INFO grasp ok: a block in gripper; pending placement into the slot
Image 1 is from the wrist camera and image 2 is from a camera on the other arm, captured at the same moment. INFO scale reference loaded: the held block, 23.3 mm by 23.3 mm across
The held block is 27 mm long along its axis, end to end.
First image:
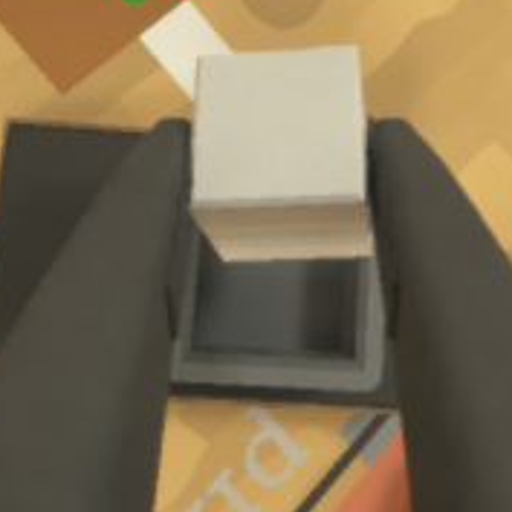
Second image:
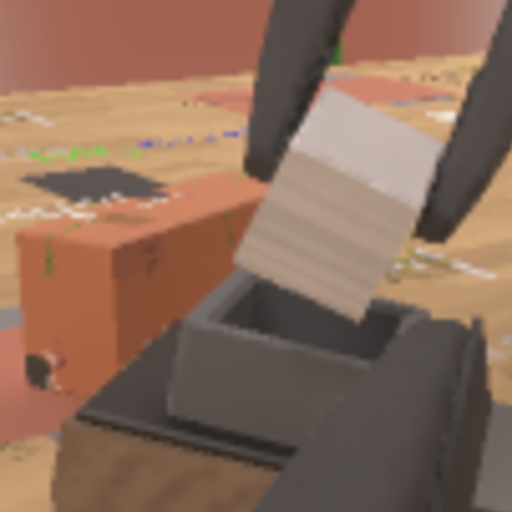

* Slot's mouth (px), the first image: (279,272)
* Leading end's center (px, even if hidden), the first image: (297,190)
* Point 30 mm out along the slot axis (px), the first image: (303,276)
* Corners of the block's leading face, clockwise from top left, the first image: (235,133), (360,127), (366,252), (230,257)
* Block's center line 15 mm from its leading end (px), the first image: (286,155)
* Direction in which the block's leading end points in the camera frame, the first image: [0.13, 0.48, 0.87]
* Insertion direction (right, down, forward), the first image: [-0.11, 0.22, 0.97]
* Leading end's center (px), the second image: (312,259)
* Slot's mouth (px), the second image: (315,314)
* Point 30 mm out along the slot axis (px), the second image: (349,164)
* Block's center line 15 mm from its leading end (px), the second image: (345,196)
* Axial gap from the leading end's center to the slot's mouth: 14.9 mm
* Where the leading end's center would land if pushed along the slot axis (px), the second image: (295,337)
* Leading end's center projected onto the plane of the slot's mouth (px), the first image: (286,196)
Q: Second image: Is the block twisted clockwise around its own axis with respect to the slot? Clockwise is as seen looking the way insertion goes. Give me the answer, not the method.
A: No
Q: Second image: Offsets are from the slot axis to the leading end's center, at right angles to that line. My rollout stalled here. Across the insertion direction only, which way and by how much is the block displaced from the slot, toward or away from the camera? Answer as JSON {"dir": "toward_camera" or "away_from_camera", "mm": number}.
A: {"dir": "toward_camera", "mm": 13.2}
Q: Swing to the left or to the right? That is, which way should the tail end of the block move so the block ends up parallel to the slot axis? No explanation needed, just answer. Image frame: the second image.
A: Left
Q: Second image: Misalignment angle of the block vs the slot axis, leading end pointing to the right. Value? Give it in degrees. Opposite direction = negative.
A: -12
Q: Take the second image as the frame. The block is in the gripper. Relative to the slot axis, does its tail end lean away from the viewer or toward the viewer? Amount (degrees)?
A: Toward, 18°
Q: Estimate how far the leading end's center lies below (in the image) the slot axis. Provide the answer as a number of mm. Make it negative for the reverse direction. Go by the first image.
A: -13.4
